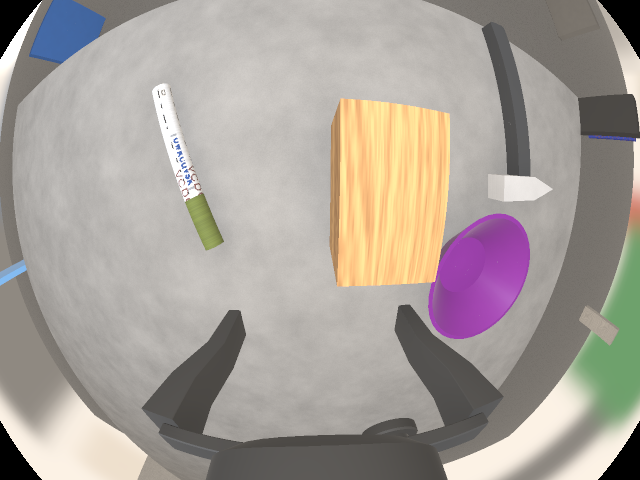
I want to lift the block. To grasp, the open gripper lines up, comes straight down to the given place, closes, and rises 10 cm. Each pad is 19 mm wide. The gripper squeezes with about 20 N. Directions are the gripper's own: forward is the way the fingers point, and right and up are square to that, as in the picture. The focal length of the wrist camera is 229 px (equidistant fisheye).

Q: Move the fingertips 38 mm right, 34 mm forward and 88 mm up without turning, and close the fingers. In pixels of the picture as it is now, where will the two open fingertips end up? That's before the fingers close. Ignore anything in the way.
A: (302, 167) and (440, 170)

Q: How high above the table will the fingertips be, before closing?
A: 22 mm

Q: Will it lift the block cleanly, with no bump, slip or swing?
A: Yes
